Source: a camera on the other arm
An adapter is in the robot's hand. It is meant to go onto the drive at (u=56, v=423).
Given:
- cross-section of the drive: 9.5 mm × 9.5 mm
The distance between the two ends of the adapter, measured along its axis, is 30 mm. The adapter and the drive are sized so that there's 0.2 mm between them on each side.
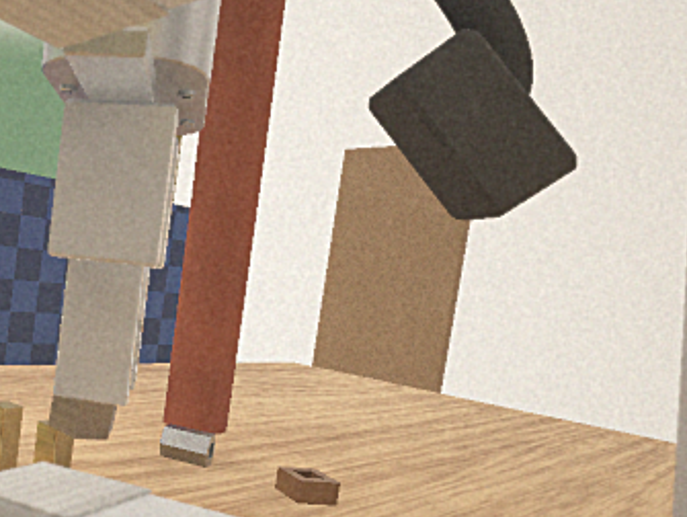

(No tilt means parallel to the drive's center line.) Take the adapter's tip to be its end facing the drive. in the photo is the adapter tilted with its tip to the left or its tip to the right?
left
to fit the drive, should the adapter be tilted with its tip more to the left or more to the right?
right
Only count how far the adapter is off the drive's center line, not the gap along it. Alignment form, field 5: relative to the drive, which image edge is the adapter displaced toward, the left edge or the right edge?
Right edge
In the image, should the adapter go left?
Yes
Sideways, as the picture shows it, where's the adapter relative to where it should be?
Too far right
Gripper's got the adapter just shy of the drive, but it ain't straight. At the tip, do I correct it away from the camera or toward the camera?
Toward
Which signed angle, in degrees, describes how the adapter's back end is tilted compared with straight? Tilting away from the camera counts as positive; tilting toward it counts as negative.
-8°
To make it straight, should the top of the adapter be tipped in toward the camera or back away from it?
It should be tipped 8 degrees back away from the camera.
